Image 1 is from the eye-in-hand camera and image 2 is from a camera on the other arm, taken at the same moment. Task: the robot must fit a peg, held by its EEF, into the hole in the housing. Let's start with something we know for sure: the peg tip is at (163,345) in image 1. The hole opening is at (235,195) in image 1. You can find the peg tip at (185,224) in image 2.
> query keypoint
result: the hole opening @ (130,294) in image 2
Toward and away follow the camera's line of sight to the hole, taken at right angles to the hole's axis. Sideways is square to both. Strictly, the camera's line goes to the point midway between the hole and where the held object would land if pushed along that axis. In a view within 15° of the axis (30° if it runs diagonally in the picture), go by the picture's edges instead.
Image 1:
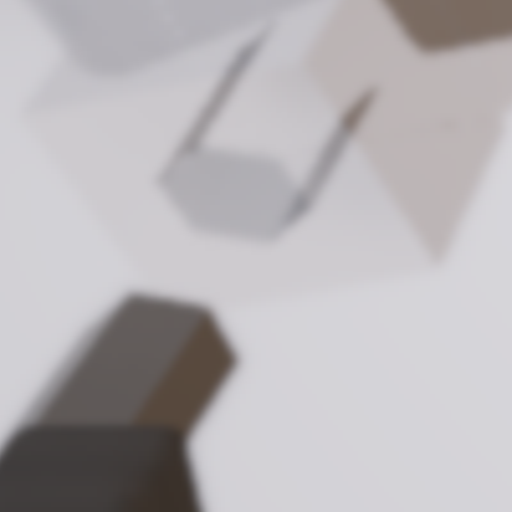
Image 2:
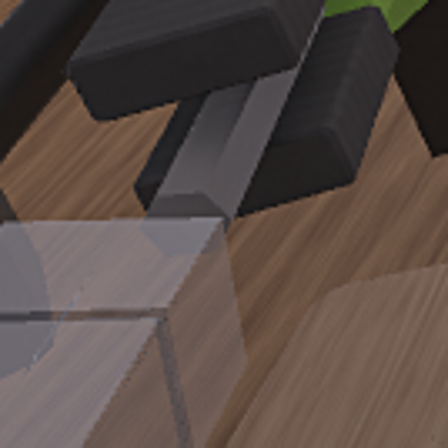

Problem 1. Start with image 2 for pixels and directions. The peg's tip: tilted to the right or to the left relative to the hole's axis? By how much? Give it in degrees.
5 degrees right
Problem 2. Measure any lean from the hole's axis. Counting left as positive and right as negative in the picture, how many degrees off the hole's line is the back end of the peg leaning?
5°
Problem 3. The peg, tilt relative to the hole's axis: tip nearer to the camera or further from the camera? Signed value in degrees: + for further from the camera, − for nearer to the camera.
-4
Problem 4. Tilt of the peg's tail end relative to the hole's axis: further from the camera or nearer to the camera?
Further
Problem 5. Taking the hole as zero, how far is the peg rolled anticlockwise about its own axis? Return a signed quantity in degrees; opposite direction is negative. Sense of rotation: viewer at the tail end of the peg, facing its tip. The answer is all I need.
0
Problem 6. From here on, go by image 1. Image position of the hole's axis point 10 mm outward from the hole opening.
(138,359)
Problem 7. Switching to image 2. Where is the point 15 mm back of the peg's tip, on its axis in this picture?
(235,121)
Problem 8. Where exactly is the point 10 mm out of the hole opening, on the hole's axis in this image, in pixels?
(183,212)
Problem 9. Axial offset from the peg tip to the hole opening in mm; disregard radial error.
8.8 mm
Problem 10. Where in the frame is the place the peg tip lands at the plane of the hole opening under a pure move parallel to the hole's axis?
(138,297)
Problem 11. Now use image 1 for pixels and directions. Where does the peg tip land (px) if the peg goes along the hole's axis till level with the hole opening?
(246,201)
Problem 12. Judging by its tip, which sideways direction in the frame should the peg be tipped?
Left
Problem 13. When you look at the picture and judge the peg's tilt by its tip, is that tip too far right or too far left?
The tip is too far right.
